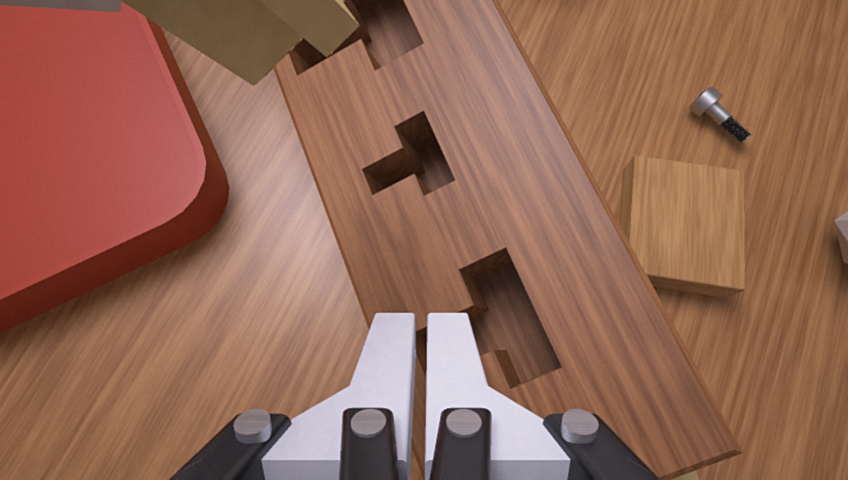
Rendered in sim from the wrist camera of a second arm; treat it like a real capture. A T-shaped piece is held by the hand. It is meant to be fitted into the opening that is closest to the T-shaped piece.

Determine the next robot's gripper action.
Tilt the T-shaped piece's tail end 10° right and 2° down in the image, pivoting on its tip. Turn it 10° clockwise, as seen from its tail end. Shift the T-shaped piece 1.5 mm left and 1.6 mm down in the image. Then push it straight in.
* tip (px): (294, 36)
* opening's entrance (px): (402, 163)
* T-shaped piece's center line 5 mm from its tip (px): (272, 18)
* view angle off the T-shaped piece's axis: 52°
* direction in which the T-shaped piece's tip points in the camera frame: [0.44, 0.21, 0.87]
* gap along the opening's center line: 57.1 mm
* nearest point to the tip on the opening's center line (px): (285, 47)
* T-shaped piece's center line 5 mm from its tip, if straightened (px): (276, 18)
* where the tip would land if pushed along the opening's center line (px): (408, 157)
